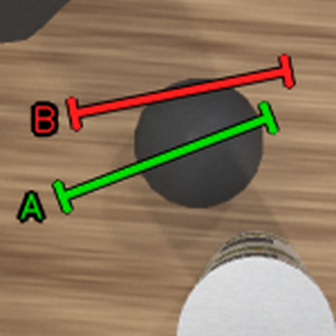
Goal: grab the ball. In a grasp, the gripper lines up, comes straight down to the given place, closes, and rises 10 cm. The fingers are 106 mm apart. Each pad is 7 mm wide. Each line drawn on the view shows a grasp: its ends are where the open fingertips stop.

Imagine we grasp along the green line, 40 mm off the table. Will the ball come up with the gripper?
Yes
